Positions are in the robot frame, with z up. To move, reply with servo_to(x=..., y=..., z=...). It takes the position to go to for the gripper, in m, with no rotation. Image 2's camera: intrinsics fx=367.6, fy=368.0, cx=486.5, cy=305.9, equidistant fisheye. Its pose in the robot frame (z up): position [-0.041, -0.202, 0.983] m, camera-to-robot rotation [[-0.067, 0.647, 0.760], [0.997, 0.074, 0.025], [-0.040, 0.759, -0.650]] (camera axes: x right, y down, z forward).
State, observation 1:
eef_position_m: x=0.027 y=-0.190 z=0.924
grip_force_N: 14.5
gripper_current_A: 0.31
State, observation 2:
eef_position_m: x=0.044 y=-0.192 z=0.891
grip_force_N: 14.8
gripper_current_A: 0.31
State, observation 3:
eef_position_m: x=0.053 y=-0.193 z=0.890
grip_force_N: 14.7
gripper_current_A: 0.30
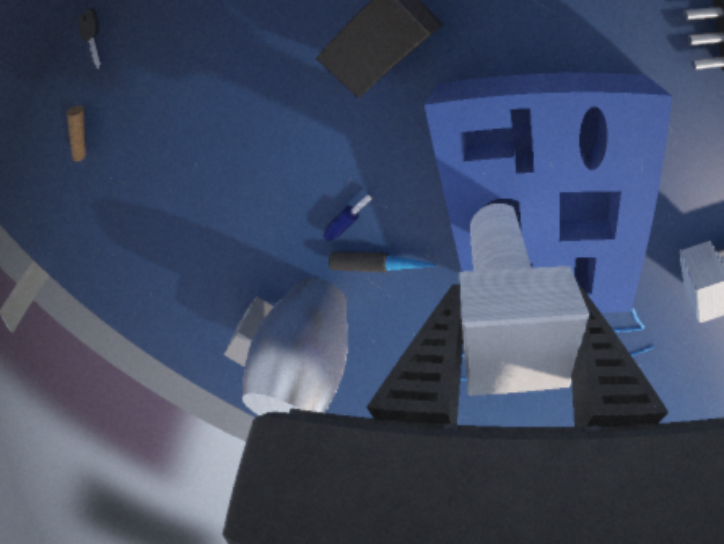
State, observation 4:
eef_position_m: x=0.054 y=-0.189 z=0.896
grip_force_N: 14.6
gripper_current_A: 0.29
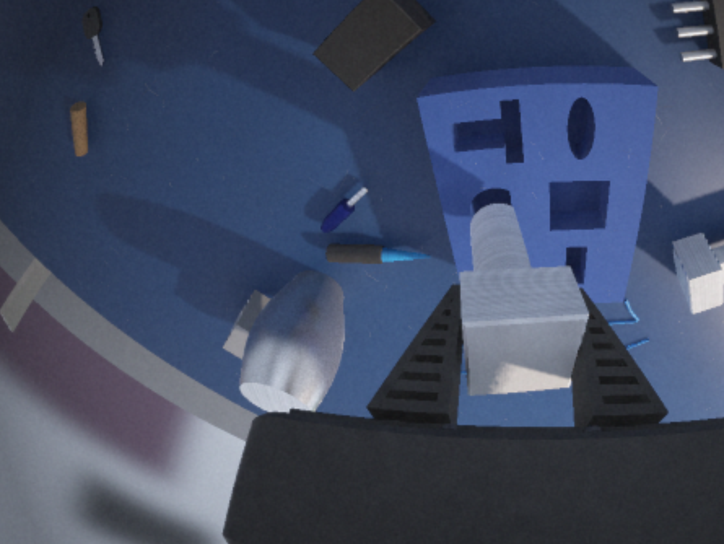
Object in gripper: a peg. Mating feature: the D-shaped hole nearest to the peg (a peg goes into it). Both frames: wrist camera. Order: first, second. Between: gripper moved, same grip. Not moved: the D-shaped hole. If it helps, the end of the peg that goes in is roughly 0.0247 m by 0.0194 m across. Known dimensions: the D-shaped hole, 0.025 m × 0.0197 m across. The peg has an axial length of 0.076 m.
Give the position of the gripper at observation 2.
x=0.044 y=-0.192 z=0.891

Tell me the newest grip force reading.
14.6 N
